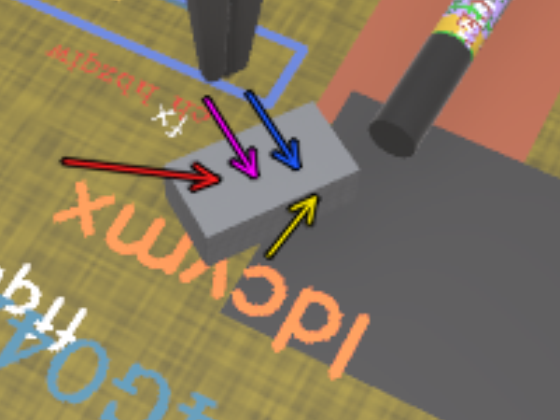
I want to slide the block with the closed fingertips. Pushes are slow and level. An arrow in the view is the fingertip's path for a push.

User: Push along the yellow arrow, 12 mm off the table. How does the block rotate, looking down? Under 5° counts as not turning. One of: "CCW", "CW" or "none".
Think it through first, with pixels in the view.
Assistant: The push goes from [269, 255] to [314, 198].
In the view, it goes mostly up.
The center of mass is at [260, 183]. Projected to the push's height, it's at [261, 177].
The push's line passes right of the center of mass.
Pushing up, right of the center of mass, turns it counterclockwise.
Answer: CCW
